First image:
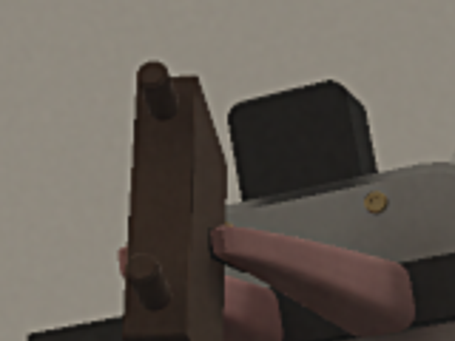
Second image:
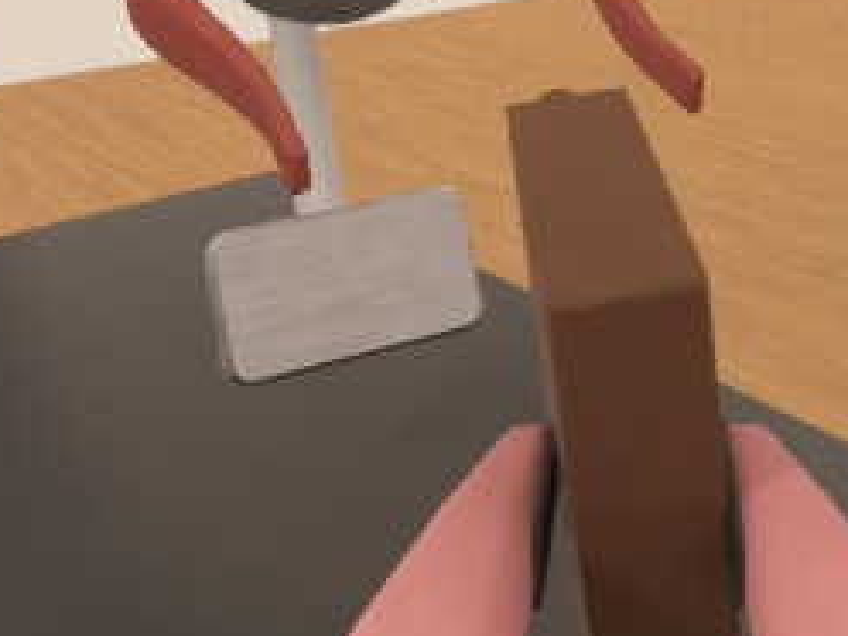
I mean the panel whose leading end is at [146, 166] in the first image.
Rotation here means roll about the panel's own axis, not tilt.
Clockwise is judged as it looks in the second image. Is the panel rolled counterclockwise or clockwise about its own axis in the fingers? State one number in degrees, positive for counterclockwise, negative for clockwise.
+5
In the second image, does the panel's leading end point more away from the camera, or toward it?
Away
